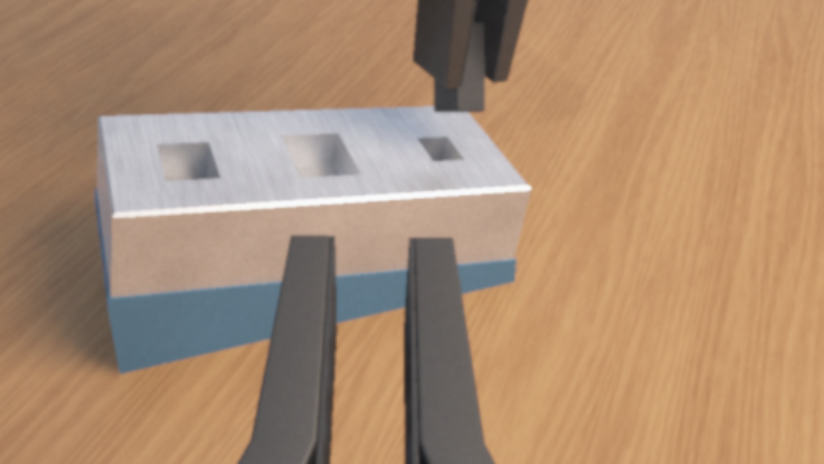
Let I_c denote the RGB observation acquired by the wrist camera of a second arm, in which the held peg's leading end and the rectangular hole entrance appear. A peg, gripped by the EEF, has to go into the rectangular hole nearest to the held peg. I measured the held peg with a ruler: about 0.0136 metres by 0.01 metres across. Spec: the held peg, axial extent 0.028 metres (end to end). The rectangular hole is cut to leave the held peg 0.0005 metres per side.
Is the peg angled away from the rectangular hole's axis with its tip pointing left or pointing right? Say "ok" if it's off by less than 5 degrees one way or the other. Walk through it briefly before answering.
Tip at (459, 112)
10 mm back along its center line: (458, 80)
If it were straight, that would be at (464, 83)
The difference has a component of 6.7 px left
At about 3.25 px/mm, that's 6.7 / 3.25 = 2.1 mm
Its back end leans asin(2.1 / 10) = 12° that way, so its tip points right
Answer: Right
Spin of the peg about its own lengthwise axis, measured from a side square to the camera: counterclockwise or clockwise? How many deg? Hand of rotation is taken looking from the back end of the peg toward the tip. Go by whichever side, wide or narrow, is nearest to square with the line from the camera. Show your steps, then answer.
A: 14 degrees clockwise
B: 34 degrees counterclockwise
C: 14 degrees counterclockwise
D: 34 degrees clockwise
Across its tip, its midline runs from (447, 112) to (470, 112)
Square to the camera, that would run from (444, 112) to (473, 112)
So it's rolled about 34° counterclockwise
Answer: B
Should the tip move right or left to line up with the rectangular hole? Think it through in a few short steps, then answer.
Tip at (459, 112), rectangular hole at (440, 148)
Gap along the axis ≈ 15.1 mm
Pushed straight in, it lands at (450, 154)
Its miss has a component of 11.2 px right
Scale that way ≈ 3.14 px/mm
Offset = 11.2 / 3.14 = 3.6 mm
Answer: Left
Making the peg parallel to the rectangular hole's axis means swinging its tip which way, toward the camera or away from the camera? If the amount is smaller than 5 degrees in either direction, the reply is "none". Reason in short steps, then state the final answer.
If it were straight, the peg would be seen about 64° from end-on
It's seen about 90° from end-on
Its back end leans 90 - 64 = 26° away from the camera, so its tip points toward the camera
Answer: Away
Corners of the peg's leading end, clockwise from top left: (436, 112), (458, 112), (482, 112), (459, 112)
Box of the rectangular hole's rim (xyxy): [416, 136, 464, 161]
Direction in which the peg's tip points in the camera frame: [0.01, 1.00, -0.02]
